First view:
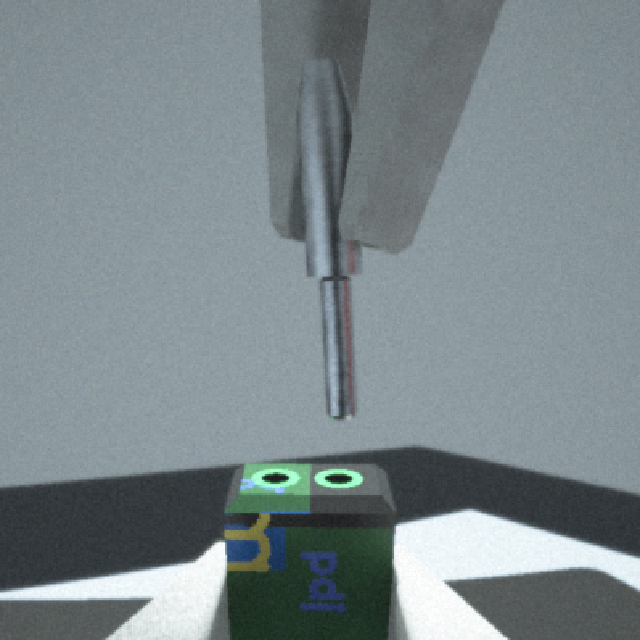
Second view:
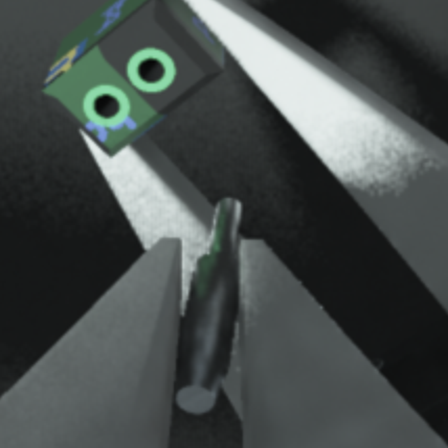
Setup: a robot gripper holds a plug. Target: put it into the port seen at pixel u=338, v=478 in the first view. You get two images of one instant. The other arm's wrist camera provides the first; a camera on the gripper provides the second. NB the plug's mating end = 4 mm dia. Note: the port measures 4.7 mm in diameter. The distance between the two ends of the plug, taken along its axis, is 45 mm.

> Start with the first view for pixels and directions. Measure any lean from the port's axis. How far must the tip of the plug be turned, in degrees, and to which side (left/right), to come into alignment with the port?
4 degrees, left
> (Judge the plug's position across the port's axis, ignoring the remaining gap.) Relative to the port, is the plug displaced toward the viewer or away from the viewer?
Toward the viewer
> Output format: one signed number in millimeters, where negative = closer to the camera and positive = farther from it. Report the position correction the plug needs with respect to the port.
20.7
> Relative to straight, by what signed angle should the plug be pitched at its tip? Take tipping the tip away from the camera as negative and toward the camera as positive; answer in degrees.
-4°
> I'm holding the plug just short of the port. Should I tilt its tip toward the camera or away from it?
Away from the camera.
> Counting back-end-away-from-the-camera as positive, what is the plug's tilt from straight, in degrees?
4 degrees
